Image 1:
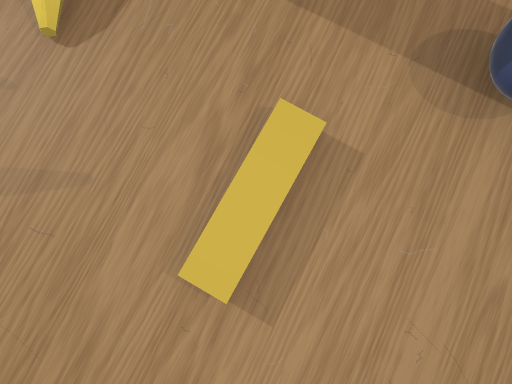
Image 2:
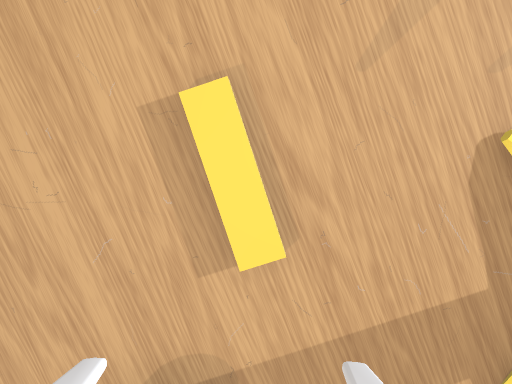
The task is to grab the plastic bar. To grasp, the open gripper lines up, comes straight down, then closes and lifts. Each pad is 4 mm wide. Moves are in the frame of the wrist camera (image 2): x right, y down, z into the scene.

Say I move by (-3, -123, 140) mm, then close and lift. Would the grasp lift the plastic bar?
No

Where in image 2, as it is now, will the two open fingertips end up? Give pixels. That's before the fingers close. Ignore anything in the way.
(179, 81) and (292, 82)

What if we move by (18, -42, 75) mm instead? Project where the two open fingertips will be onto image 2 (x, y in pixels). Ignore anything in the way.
(198, 212) and (346, 214)

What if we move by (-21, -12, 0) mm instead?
(38, 323) and (274, 327)

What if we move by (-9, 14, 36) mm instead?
(115, 362) and (299, 365)

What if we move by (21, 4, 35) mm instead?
(192, 337) and (378, 340)
